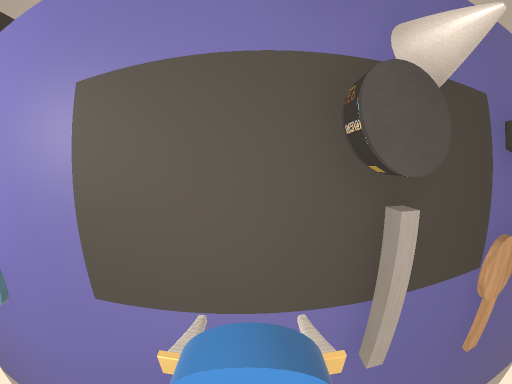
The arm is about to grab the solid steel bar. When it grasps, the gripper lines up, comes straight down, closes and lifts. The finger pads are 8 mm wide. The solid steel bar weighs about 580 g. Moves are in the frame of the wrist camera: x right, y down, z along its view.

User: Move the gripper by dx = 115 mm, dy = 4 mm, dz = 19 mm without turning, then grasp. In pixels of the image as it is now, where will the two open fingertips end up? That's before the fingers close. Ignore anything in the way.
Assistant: (346, 306) and (408, 294)

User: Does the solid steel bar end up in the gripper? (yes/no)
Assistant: yes
